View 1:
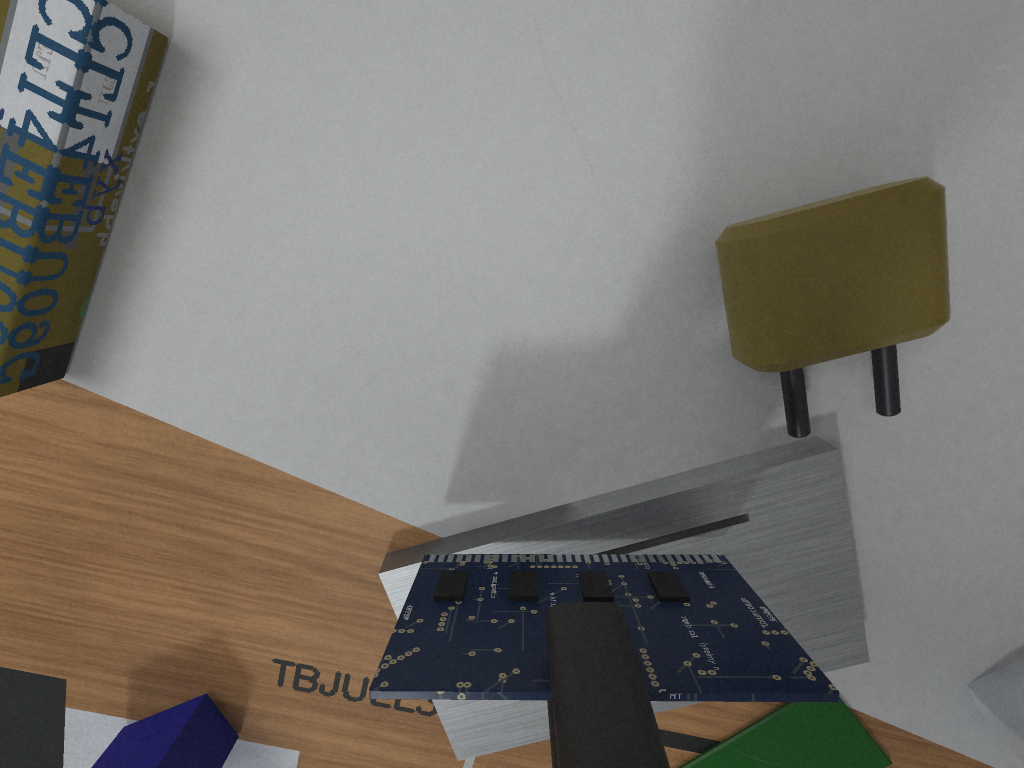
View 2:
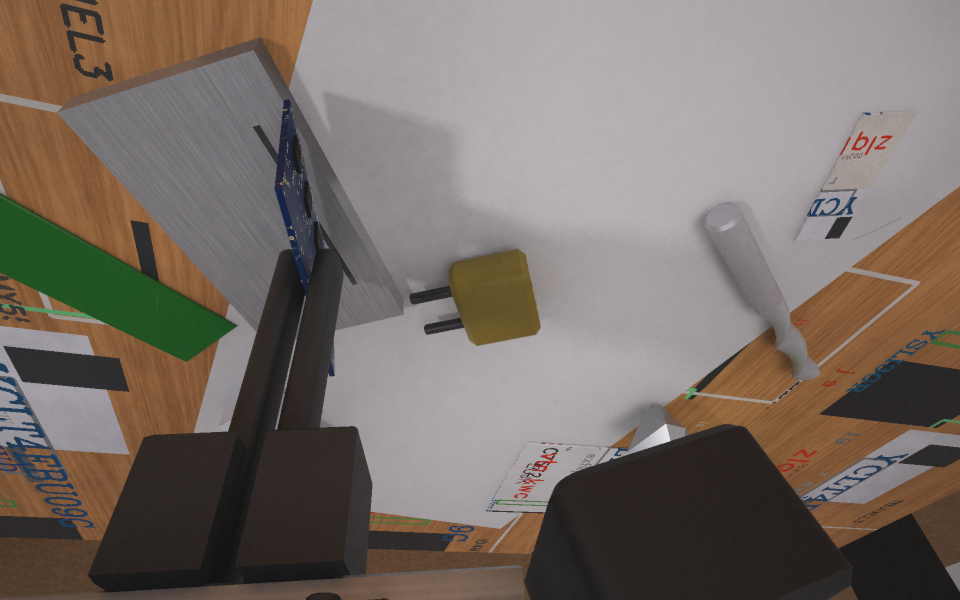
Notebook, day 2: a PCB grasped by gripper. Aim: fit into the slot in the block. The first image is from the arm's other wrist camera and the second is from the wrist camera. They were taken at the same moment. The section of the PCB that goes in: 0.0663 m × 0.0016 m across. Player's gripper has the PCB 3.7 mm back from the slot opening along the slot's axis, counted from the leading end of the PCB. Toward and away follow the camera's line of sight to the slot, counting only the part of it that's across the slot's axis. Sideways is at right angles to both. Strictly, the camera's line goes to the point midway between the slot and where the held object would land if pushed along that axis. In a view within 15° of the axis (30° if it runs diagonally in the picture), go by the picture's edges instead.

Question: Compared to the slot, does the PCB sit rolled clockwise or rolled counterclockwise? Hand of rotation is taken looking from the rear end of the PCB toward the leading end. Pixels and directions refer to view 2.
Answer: Clockwise
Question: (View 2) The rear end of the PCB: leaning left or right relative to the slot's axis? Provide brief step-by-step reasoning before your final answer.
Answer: Leading end at (311, 202)
30 mm back along its center line: (310, 265)
If it were straight, that would be at (295, 268)
The difference has a component of 13.8 px right
At about 3.85 px/mm, that's 13.8 / 3.85 = 3.6 mm
Its rear end leans asin(3.6 / 30) = 7° that way, so its leading end points left
So: Right
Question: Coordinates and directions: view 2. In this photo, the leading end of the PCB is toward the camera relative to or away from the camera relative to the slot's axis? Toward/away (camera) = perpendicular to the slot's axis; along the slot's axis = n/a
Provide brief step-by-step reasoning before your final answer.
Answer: View 2: leading end at (311, 202), slot at (312, 215)
View 1: leading end at (573, 557), slot at (606, 554)
Let g be the gap along the axis, d the offset away from view 2's camera, and s the offset to the right in view 2
s ≈ -1.1 mm
In view 2 it looks -4.0 mm out along the axis: 0.64 g + 0.77 d = -4.0
In view 1 it looks -7.2 mm across the axis (right is positive): 0.78 d + 0.62 s = -7.2
Solving: g = 3.8 mm, d = -8.4 mm
So: Toward
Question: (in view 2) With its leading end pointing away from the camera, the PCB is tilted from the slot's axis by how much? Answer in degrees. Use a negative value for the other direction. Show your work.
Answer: If it were straight, the PCB would be seen about 38° from end-on
It's seen about 34° from end-on
Its rear end leans 38 - 34 = 4° toward the camera, so its leading end points away from the camera
So: 4
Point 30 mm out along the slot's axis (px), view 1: (636, 653)
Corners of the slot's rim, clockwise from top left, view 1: (470, 586), (745, 513), (746, 521), (473, 594)
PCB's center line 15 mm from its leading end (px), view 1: (580, 592)
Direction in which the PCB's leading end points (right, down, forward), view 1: [0.02, -0.13, 0.99]
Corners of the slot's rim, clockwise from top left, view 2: (254, 129), (260, 127), (357, 282), (351, 283)
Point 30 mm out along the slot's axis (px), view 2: (297, 280)
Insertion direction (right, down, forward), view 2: [-0.07, -0.73, 0.68]
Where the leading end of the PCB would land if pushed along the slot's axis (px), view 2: (313, 195)
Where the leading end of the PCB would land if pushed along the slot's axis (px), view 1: (571, 547)
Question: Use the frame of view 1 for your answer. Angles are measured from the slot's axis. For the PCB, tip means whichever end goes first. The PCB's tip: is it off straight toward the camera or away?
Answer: Away, by 8°.
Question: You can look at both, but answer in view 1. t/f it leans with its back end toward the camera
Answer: true
